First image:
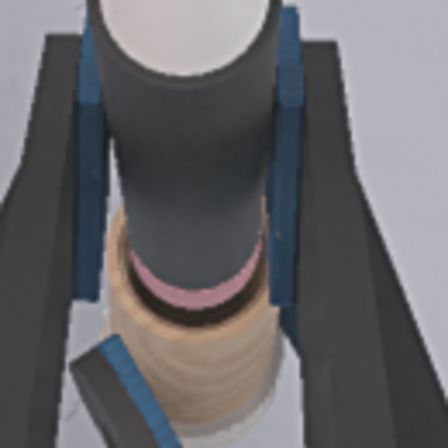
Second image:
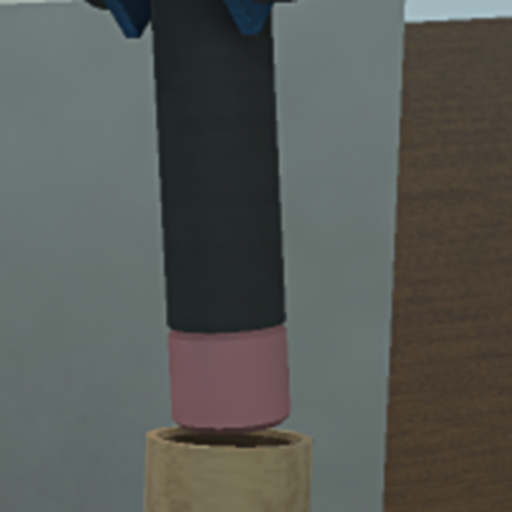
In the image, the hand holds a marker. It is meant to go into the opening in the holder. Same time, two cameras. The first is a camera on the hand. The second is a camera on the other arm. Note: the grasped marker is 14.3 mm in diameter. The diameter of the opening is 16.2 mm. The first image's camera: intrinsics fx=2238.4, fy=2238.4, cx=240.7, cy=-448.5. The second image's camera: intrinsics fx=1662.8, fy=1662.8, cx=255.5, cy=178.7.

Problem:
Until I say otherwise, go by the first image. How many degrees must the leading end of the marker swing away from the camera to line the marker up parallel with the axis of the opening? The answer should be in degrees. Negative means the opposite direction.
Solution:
-7

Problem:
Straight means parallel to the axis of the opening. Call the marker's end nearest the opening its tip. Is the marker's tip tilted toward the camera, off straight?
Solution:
No.

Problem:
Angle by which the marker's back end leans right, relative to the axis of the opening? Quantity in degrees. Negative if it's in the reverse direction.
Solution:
-1

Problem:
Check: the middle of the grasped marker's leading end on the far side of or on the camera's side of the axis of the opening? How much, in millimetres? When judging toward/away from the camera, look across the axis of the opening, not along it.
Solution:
0.5 mm to the far side
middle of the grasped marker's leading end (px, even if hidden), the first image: [195, 242]
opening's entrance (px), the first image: [196, 251]
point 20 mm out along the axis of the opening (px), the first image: [198, 192]
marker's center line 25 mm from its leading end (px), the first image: [193, 196]
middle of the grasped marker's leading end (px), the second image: [231, 422]
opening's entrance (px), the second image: [229, 436]
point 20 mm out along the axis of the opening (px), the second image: [235, 270]
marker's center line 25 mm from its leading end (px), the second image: [221, 216]
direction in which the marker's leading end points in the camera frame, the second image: [0.05, 1.00, 0.08]
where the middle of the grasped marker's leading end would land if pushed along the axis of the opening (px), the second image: [231, 436]
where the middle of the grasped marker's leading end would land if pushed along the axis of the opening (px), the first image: [195, 247]
